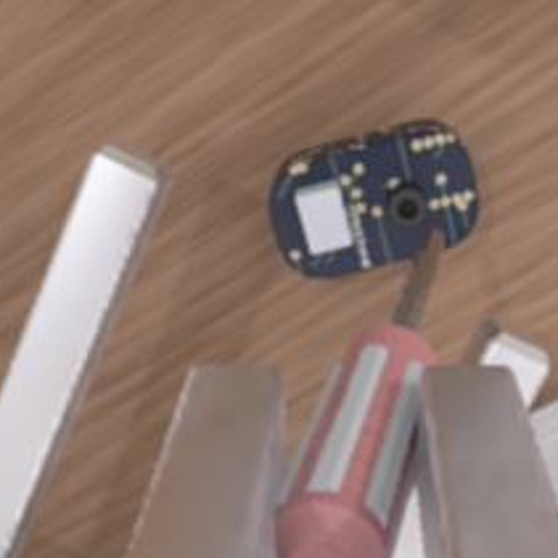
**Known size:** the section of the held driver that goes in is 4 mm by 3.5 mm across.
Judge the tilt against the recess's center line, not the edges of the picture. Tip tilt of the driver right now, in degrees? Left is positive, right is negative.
-13°
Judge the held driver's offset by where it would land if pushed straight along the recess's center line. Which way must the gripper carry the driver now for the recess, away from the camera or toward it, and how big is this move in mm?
Toward the camera, 1.0 mm.
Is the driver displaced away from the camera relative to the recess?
Yes
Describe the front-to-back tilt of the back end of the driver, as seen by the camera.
Leaning away from the camera
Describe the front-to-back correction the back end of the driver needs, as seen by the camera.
Leaning toward the camera
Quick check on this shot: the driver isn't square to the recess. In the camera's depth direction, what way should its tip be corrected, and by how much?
Away from the camera, 4°
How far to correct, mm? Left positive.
3.4 mm
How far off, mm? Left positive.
-3.4 mm
